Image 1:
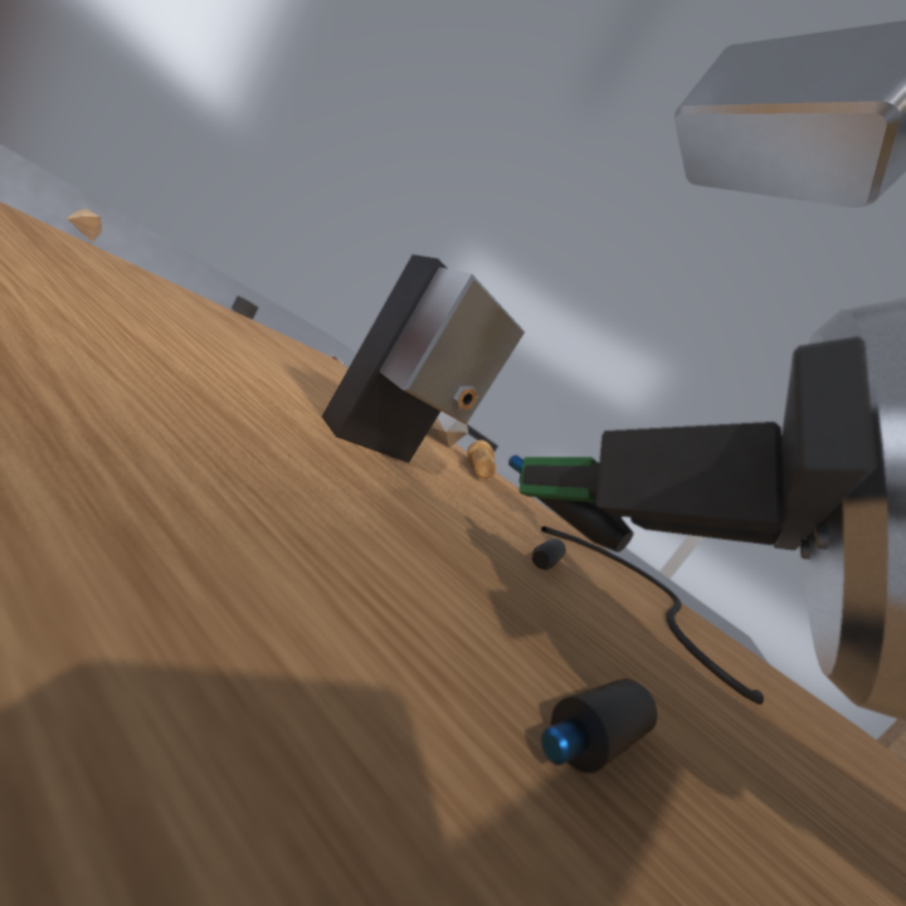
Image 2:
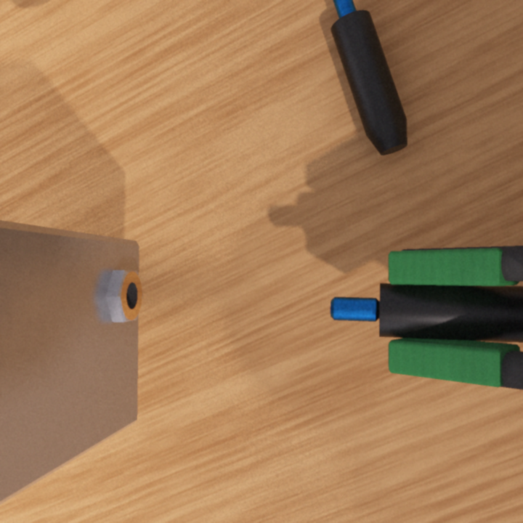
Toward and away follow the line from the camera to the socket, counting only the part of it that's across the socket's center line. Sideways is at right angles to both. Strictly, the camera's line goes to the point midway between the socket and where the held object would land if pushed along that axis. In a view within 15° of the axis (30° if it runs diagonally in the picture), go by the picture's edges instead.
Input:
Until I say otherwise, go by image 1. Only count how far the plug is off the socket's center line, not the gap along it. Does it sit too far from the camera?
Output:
No.
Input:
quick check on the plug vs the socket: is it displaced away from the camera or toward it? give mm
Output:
toward the camera, 2 mm
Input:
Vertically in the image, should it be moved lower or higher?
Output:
Higher
